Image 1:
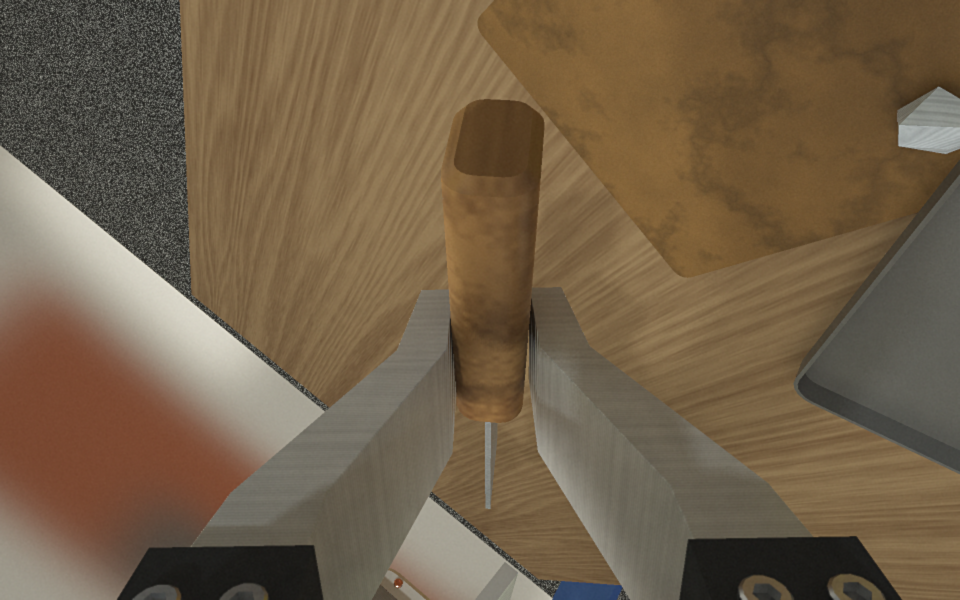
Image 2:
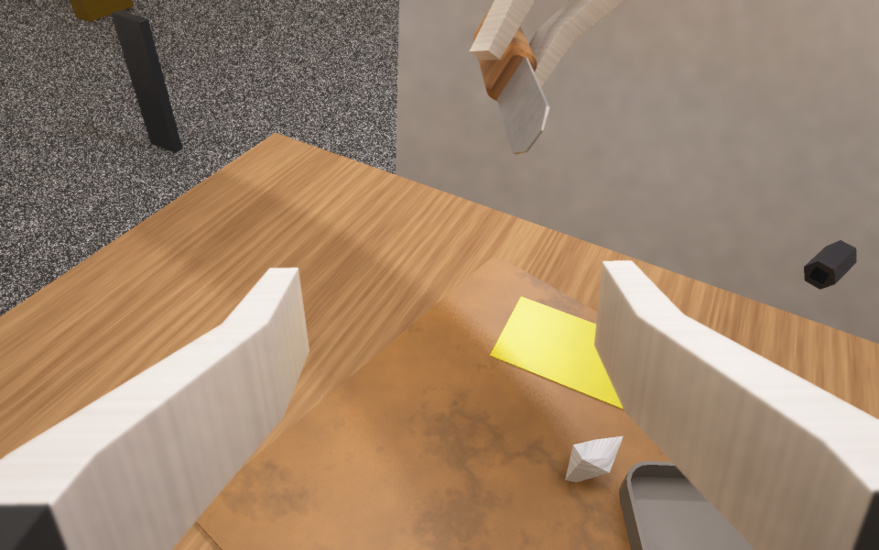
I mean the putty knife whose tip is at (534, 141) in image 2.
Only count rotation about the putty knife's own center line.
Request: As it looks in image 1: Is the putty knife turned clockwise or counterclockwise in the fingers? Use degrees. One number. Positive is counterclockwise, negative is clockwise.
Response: -7

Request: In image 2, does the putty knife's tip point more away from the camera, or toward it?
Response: toward
